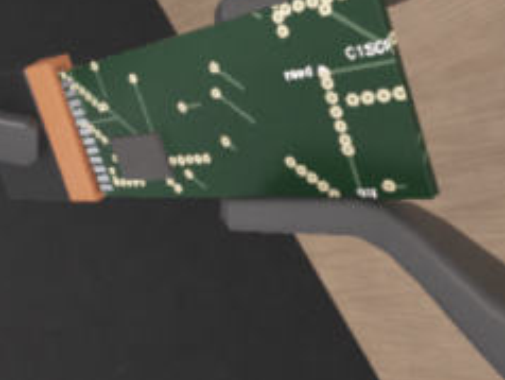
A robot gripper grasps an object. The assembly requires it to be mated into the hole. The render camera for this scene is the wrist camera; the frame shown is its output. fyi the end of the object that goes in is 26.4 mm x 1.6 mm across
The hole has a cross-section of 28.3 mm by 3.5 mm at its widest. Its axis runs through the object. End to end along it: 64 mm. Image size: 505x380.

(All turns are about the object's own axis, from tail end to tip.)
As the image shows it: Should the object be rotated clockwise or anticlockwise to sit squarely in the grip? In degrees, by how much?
Clockwise, 23°
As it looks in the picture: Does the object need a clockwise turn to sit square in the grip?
Yes
